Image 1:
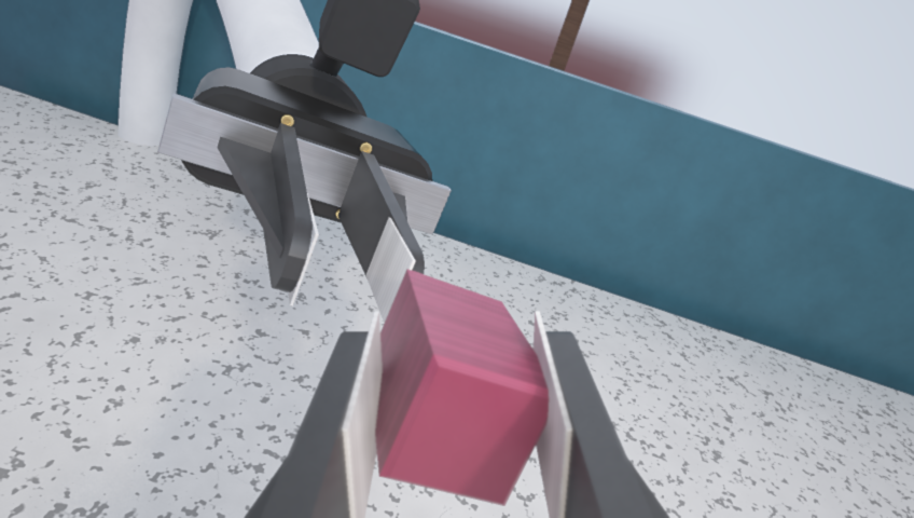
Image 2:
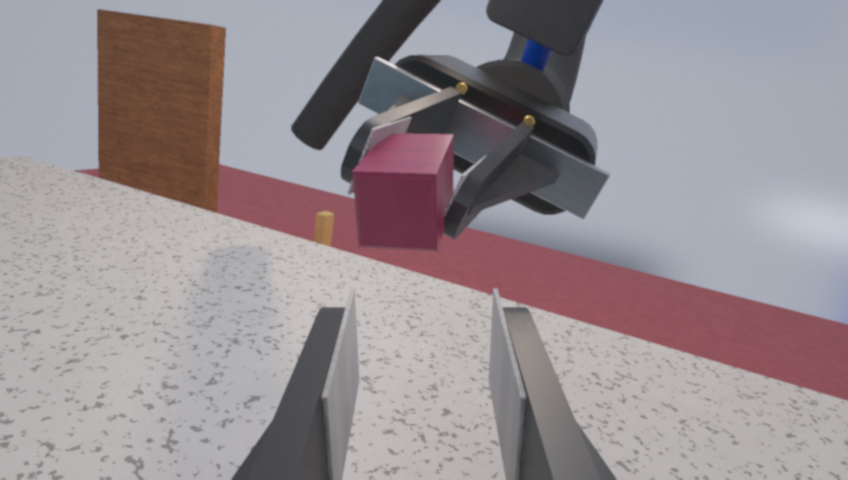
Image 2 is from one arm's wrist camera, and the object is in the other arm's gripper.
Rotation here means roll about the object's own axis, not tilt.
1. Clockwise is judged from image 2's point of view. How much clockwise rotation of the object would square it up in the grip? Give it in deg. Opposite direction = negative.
23.4
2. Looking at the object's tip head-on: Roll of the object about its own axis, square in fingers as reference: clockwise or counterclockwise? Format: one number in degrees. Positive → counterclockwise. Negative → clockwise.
23.4
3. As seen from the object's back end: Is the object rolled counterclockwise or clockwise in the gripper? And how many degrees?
23.4° clockwise
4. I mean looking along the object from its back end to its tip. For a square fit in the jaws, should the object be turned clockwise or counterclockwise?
Counterclockwise
